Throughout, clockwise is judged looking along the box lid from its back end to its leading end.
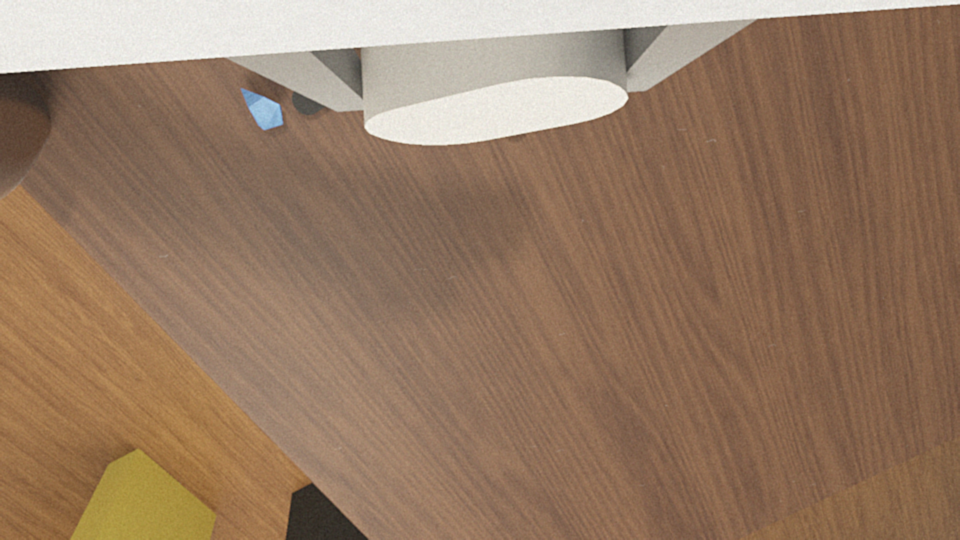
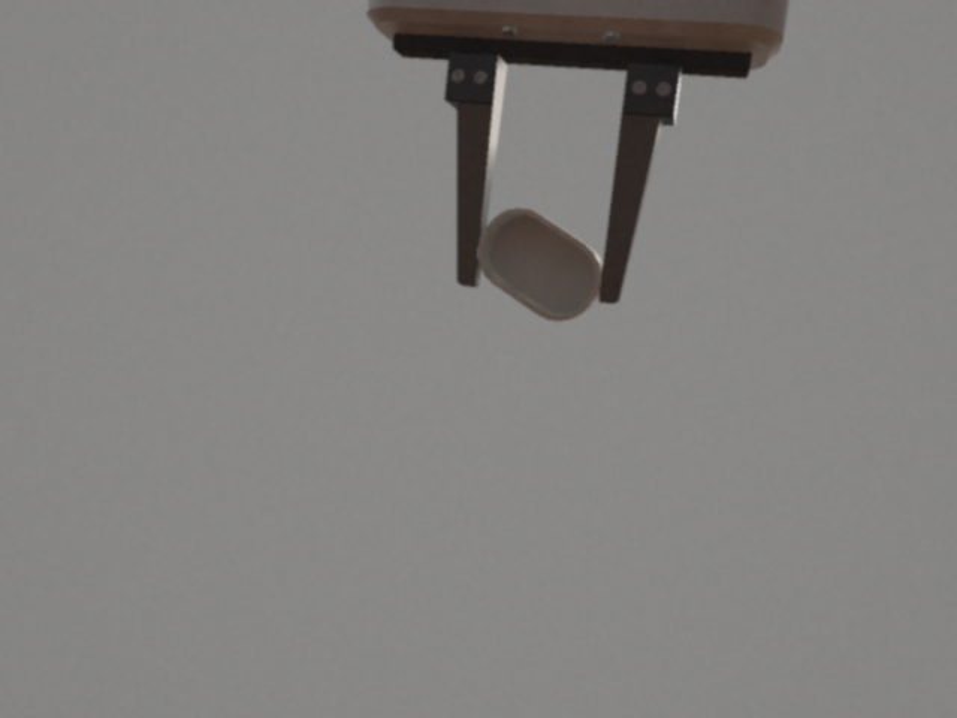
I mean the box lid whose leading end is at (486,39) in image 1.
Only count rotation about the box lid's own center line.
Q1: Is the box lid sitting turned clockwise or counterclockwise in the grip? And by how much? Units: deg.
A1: 27 deg counterclockwise
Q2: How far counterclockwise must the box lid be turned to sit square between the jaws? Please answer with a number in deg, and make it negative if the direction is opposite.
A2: -27
